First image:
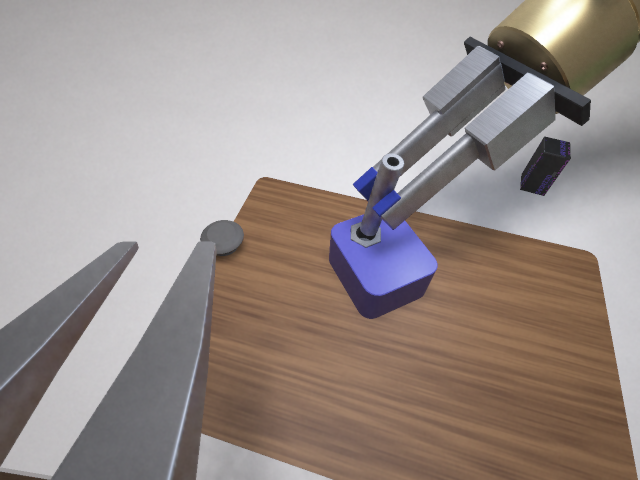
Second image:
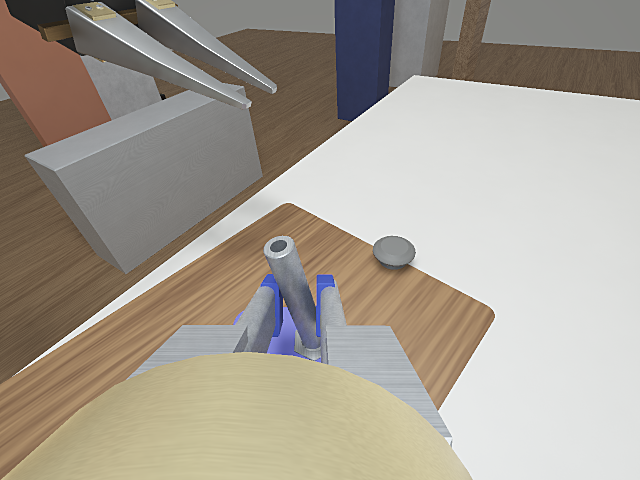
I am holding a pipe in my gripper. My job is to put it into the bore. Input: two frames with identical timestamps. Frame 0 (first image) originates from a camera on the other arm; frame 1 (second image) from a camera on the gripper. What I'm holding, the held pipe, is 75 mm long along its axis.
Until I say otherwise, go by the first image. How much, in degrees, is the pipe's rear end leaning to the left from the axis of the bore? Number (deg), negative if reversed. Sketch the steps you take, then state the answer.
Lower end at x=369, y=228
50 mm back along its center line: x=383, y=187
If it were straight, that would be at x=378, y=181
The difference has a component of 6.2 px to the right
At about 1.52 px/mm, that's 6.2 / 1.52 = 4.1 mm
Its rear end leans asin(4.1 / 50) = 5° that way, so its lower end points to the left
Final answer: -5
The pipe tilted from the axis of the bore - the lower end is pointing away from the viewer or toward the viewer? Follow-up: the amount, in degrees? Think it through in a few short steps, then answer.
If it were straight, the pipe would be seen about 40° from end-on
It's seen about 35° from end-on
Its rear end leans 40 - 35 = 5° toward the viewer, so its lower end points away from the viewer
Final answer: Away, 5°
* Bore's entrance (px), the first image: x=365, y=233
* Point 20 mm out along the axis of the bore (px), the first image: x=369, y=216
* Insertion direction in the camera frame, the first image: [-0.03, 0.60, 0.80]
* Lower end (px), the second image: x=313, y=338
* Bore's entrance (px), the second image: x=314, y=339
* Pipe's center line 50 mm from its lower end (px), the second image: x=292, y=283
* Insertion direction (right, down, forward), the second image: [0.06, 0.74, 0.67]
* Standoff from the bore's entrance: 4.7 mm
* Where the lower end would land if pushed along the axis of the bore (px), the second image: x=314, y=342
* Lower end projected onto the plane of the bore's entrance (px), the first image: x=368, y=232
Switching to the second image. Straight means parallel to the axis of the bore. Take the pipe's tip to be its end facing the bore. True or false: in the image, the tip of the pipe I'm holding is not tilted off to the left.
True
